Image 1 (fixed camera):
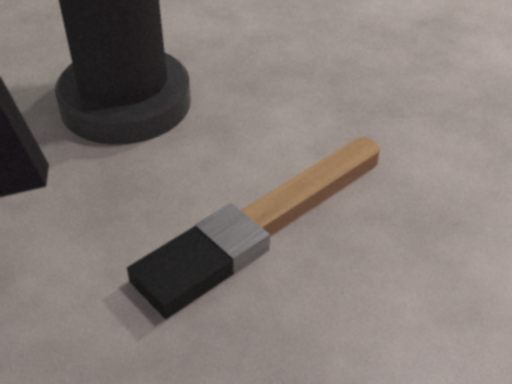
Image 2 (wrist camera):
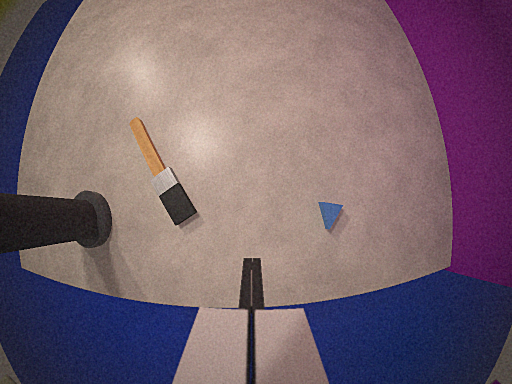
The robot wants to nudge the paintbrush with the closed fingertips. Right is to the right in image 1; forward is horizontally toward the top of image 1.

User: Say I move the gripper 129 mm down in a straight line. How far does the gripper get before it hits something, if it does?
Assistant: All the way
